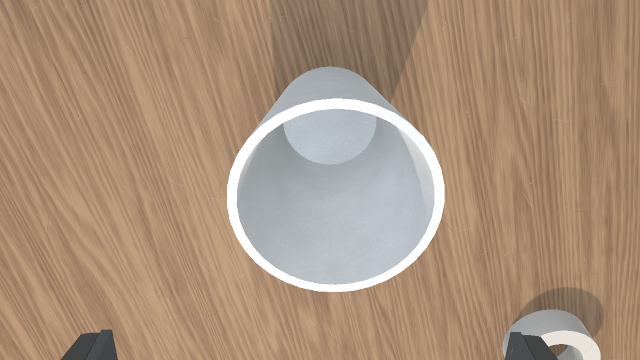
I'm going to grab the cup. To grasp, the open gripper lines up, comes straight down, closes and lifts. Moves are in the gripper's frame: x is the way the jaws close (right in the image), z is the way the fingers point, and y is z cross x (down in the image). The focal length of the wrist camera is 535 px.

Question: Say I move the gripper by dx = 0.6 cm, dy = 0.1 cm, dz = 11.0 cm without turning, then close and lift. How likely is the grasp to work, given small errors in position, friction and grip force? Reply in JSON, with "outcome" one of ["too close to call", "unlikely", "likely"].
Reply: {"outcome": "too close to call"}

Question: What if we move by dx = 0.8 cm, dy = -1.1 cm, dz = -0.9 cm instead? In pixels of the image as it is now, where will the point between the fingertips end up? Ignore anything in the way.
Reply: (354, 337)

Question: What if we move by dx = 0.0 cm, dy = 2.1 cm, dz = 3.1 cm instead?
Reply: (312, 328)
